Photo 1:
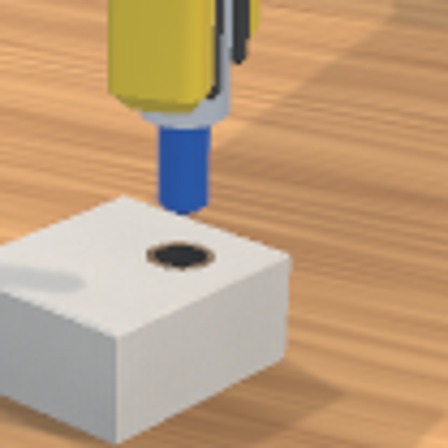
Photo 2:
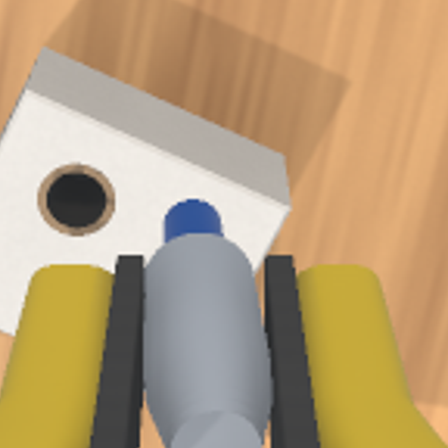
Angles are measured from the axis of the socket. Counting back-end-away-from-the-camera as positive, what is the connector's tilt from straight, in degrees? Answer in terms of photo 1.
-3 degrees

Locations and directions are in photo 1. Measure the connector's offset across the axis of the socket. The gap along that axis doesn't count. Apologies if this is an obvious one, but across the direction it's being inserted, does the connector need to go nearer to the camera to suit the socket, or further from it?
further
